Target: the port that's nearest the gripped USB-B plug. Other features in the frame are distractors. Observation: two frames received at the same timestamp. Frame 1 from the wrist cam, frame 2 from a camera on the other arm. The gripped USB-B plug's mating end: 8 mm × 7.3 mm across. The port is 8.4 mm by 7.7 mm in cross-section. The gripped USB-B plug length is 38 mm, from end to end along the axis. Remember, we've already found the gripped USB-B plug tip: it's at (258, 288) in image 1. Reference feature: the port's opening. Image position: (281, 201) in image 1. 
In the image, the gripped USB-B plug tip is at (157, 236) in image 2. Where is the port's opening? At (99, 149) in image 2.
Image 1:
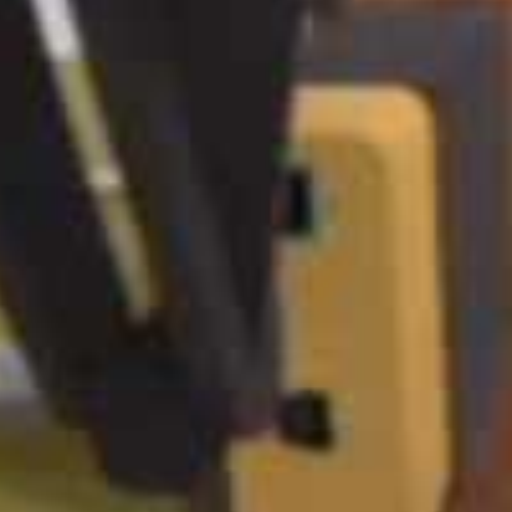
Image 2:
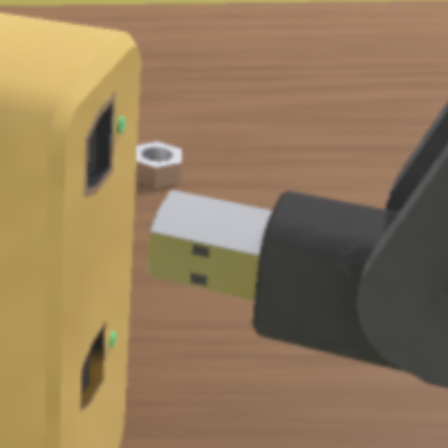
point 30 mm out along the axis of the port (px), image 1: (198, 291)
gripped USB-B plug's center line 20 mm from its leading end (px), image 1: (203, 357)
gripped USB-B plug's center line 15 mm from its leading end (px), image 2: (297, 267)
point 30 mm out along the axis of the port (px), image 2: (385, 204)
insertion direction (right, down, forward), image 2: [-0.90, -0.16, 0.41]
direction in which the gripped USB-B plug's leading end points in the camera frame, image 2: [-0.90, -0.16, 0.41]
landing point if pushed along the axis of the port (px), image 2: (93, 222)
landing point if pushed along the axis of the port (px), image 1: (276, 267)
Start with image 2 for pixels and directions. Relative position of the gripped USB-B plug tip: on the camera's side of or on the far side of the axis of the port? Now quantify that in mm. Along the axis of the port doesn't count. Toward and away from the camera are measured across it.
3.1 mm to the far side
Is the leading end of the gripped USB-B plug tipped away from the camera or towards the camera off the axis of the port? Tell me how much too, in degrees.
0.0°
